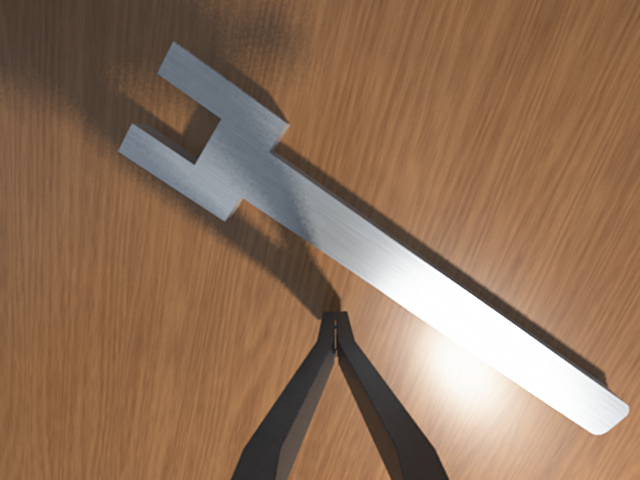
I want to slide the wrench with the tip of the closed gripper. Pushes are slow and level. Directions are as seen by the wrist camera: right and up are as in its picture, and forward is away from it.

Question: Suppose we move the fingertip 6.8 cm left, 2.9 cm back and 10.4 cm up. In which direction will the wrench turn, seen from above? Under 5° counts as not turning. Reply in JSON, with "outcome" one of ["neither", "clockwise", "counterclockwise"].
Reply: {"outcome": "clockwise"}

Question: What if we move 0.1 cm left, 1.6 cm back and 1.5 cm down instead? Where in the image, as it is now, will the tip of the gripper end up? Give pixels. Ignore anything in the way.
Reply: (334, 366)

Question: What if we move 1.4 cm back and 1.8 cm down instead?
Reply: (336, 372)
